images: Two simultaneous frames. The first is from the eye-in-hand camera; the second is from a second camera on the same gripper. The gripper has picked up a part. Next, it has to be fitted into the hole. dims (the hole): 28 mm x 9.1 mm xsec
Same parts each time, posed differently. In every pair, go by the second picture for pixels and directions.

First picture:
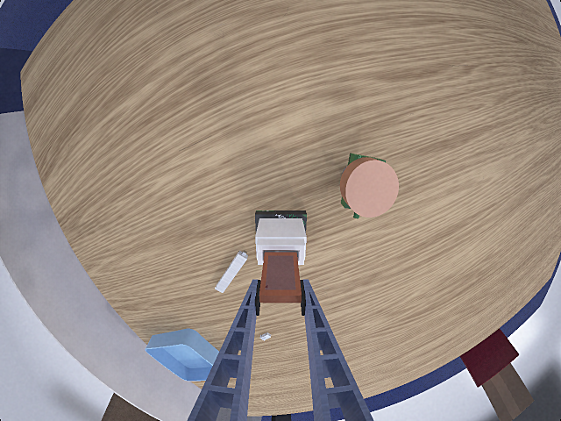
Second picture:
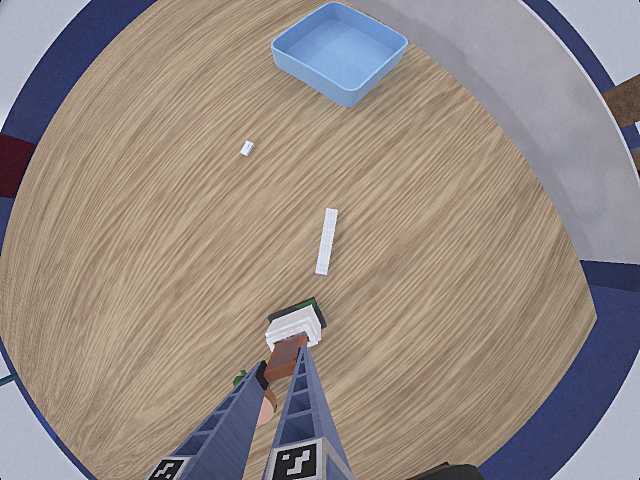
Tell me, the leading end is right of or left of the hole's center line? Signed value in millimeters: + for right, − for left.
0.2
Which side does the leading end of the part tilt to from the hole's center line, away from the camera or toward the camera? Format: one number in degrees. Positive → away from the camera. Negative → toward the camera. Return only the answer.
0
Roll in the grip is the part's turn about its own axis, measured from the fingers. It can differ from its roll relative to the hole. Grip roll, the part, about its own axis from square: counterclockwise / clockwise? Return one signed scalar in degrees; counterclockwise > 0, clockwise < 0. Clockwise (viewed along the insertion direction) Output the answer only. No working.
0
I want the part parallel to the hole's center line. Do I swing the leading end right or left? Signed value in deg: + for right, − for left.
0
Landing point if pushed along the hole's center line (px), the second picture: [291, 342]

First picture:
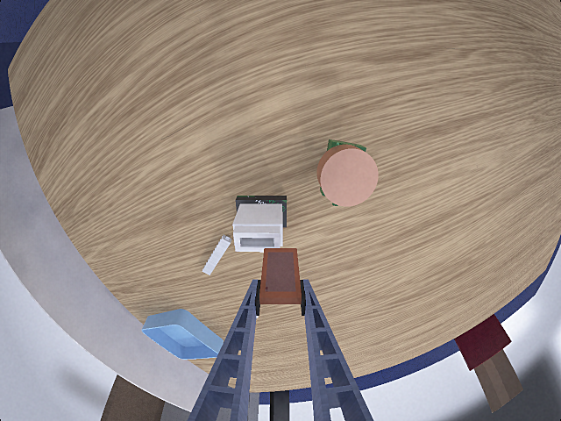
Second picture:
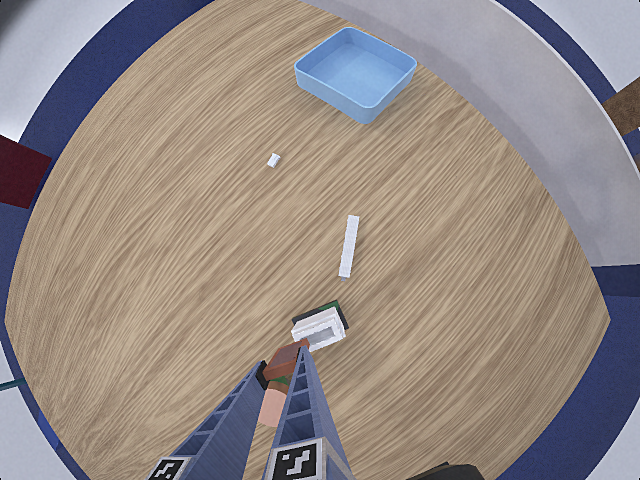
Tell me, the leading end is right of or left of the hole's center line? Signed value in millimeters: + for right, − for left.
-15.8
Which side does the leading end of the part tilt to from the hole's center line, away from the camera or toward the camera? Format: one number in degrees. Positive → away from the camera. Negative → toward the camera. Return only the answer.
0
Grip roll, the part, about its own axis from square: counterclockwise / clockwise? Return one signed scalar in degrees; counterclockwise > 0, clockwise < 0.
0
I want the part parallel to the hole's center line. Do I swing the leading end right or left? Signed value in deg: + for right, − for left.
0
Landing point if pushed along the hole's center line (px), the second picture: [295, 343]

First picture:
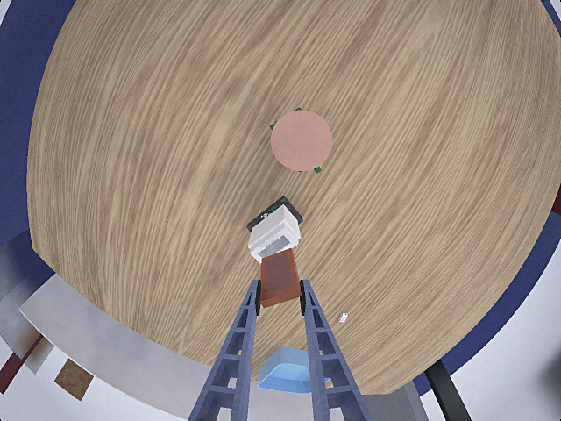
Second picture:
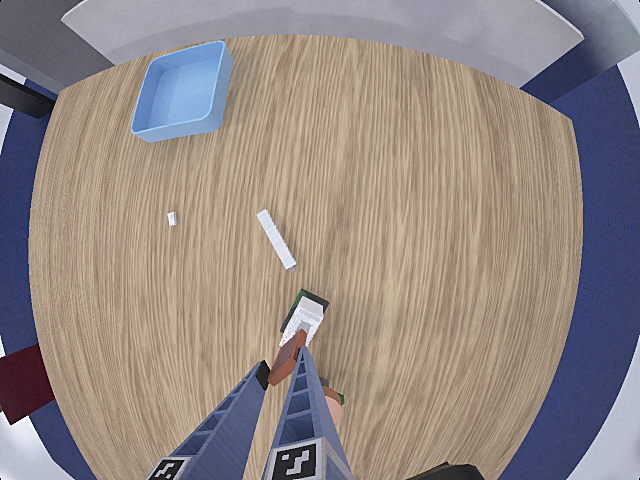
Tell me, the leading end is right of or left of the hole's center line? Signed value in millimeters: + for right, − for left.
-3.7
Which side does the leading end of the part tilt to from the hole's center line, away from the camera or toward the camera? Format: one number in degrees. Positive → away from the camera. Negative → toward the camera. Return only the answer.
-2
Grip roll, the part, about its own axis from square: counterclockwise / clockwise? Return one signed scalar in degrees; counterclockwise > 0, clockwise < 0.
22
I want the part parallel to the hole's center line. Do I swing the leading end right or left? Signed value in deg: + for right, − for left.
-1
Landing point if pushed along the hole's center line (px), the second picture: [295, 336]

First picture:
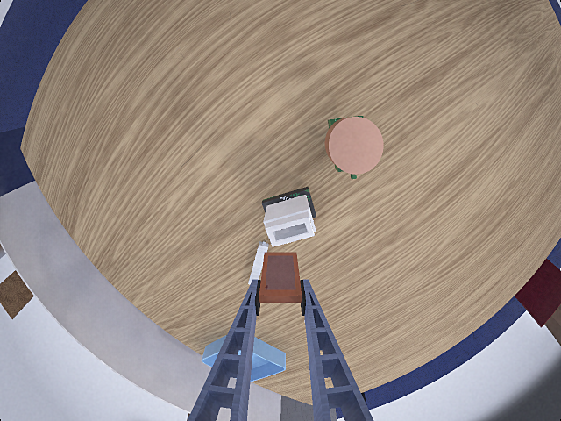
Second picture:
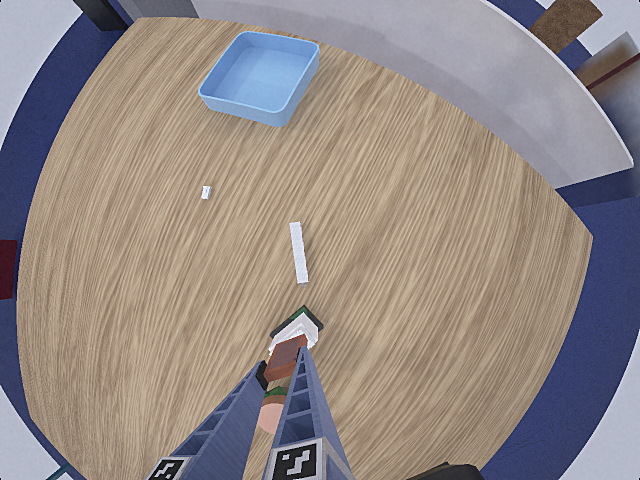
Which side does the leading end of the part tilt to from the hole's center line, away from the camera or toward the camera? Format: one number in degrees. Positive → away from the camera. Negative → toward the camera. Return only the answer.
-2
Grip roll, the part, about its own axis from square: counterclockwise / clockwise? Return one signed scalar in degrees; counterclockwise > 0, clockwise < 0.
0
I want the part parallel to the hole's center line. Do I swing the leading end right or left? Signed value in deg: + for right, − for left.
0
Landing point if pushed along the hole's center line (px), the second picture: [293, 335]

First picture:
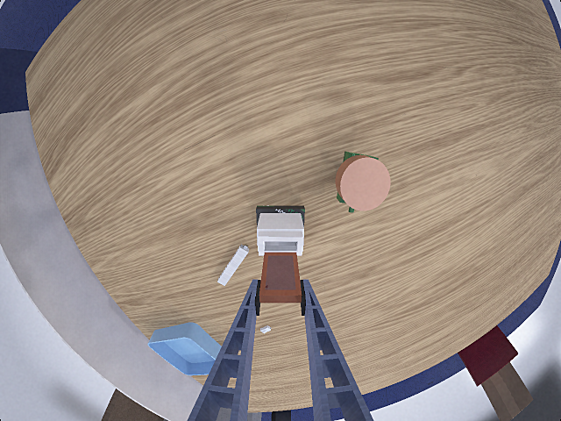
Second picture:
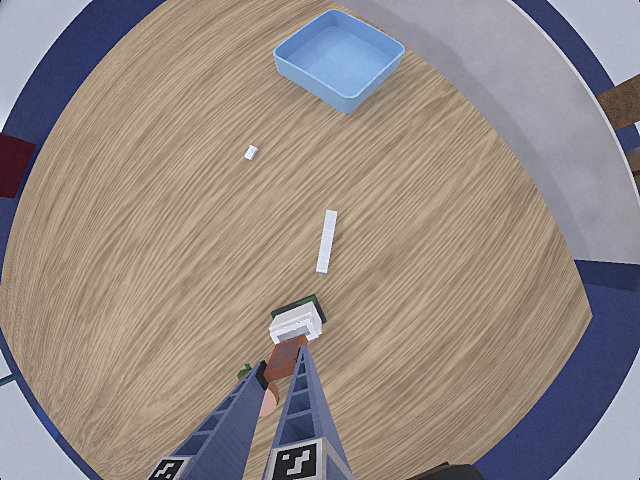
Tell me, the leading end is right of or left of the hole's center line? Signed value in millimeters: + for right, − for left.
0.0
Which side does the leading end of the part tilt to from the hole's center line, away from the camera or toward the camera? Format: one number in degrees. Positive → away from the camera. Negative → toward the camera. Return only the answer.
0
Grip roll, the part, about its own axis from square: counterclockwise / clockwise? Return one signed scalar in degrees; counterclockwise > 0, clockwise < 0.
0
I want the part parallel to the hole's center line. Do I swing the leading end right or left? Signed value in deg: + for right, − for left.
0
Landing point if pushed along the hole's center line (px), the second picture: [293, 335]

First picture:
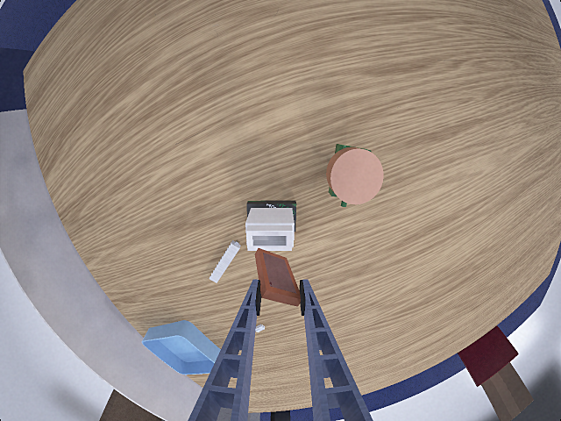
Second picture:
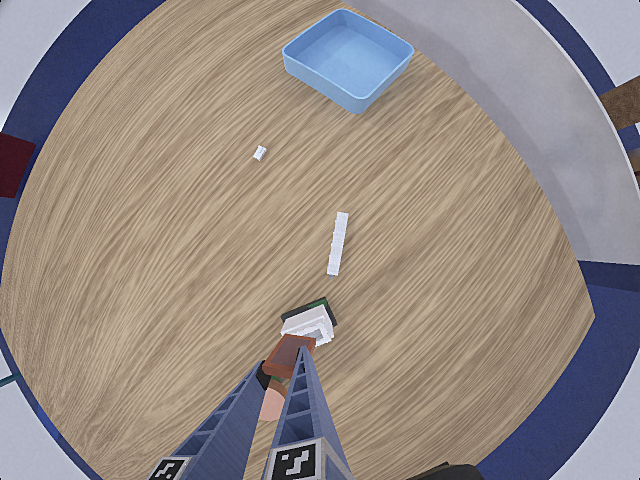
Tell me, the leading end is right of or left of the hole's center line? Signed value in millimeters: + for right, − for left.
-5.1
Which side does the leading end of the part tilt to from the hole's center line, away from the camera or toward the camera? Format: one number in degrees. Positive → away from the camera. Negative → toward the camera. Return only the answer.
-6
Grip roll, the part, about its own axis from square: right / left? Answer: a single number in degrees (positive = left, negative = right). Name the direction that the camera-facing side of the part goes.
-28
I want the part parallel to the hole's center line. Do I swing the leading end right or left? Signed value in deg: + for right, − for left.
-9
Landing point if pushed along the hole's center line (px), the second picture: [301, 333]
